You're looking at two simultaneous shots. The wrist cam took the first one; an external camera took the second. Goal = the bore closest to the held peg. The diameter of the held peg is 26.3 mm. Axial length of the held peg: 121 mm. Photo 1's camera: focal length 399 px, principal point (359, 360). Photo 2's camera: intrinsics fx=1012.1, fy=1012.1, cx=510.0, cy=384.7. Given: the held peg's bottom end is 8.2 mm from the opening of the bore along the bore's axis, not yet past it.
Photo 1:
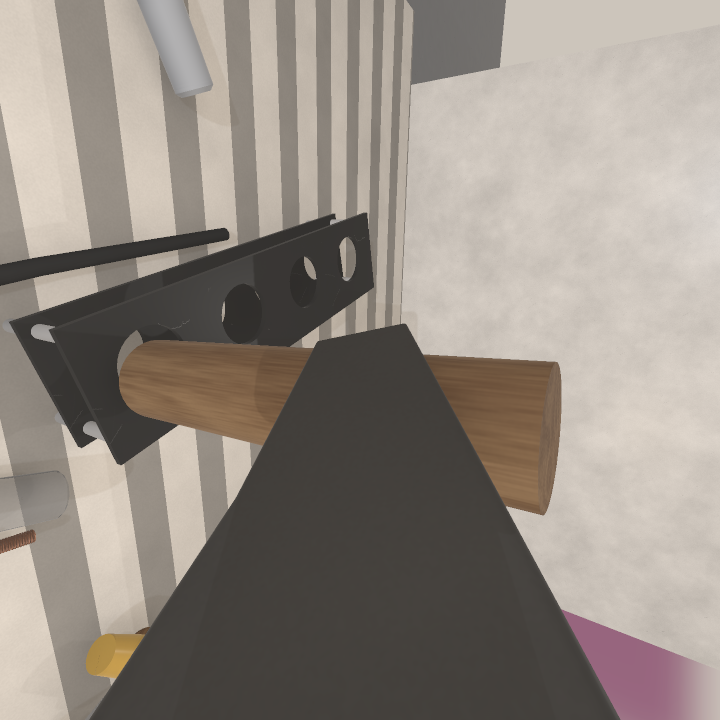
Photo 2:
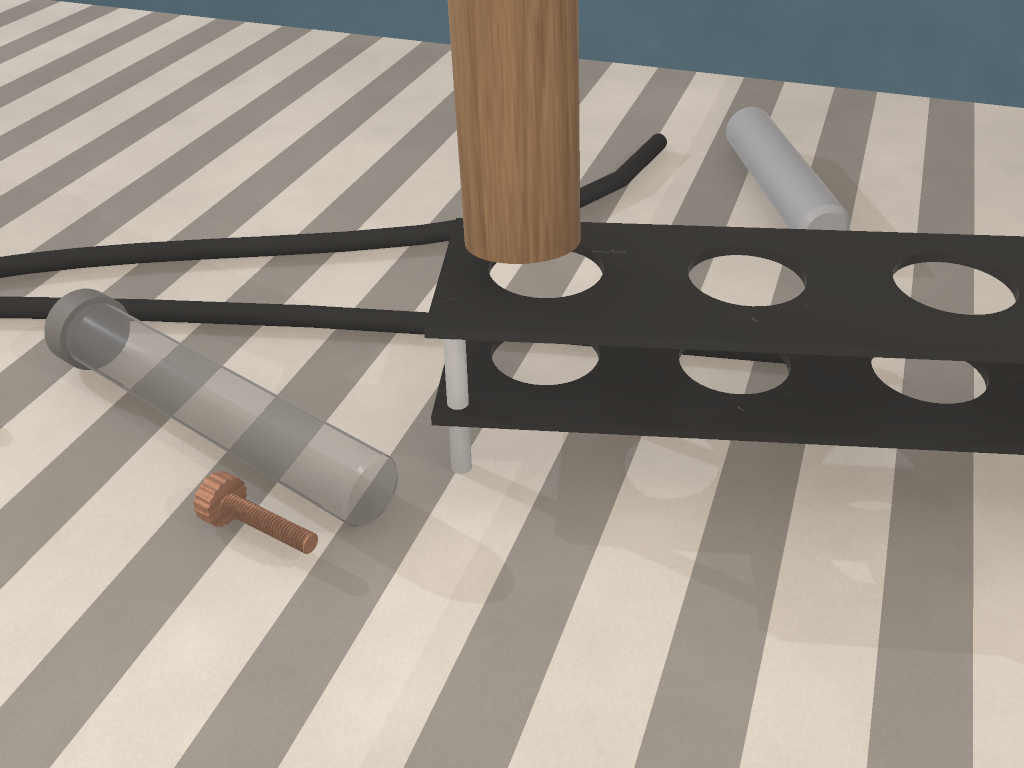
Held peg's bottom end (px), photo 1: (159, 378)
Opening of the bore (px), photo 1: (155, 362)
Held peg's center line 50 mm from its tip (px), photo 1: (264, 394)
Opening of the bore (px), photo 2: (545, 267)
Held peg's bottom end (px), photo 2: (522, 240)
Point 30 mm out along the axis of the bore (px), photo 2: (546, 147)
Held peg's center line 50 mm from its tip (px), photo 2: (513, 10)
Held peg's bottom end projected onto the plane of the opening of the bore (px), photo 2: (522, 271)
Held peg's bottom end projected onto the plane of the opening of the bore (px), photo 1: (144, 374)

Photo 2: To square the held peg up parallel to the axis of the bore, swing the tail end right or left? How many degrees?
Right, 2°

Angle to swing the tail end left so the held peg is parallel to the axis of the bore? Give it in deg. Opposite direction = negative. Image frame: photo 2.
-2

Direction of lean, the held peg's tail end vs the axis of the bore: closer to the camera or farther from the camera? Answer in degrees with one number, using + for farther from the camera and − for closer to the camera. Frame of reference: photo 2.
6

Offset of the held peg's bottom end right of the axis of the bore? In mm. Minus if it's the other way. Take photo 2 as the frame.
-5.4

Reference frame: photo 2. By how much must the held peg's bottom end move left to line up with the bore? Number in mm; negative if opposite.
-5.4

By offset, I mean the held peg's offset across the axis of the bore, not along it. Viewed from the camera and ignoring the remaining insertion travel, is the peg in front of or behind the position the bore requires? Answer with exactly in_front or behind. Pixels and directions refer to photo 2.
in_front

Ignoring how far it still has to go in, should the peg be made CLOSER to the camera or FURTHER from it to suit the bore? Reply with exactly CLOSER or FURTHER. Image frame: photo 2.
FURTHER

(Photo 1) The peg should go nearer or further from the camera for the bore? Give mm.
Further, 2.5 mm.

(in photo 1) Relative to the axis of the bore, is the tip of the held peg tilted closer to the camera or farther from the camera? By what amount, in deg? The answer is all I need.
Farther, 6°

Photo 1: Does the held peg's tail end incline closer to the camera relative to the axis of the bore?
Yes
